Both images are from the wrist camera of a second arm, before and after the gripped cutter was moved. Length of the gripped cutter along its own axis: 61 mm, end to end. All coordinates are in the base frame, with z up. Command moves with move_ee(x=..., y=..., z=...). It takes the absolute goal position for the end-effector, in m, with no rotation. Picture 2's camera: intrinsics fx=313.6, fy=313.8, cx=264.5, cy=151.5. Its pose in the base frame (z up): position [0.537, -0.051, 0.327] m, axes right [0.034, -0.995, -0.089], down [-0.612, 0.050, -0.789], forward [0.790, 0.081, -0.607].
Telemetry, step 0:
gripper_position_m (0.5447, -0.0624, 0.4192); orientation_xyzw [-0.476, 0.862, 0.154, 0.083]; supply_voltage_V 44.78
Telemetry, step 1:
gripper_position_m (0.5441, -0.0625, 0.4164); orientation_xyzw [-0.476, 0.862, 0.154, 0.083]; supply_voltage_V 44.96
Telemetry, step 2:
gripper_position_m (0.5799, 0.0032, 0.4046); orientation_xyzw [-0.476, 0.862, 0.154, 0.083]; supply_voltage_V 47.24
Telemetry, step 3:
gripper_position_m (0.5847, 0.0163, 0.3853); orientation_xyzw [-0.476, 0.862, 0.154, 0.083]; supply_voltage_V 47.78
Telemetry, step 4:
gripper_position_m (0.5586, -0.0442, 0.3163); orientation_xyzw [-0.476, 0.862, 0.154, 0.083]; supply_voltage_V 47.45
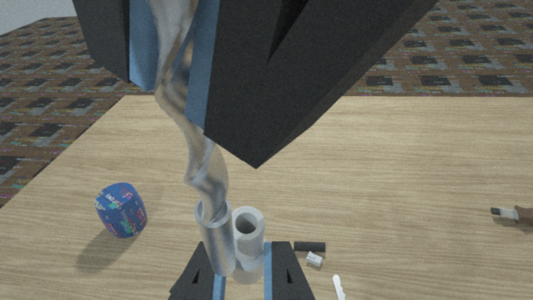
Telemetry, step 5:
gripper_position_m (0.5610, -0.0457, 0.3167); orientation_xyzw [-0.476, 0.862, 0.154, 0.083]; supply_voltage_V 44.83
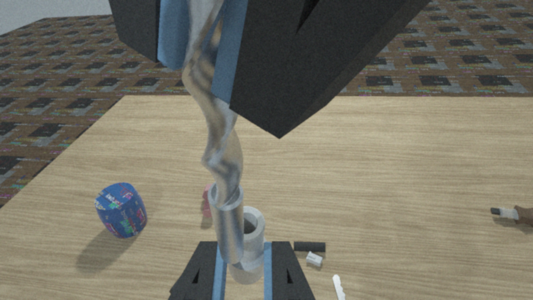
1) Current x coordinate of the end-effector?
0.5610

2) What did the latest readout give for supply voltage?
44.83 V
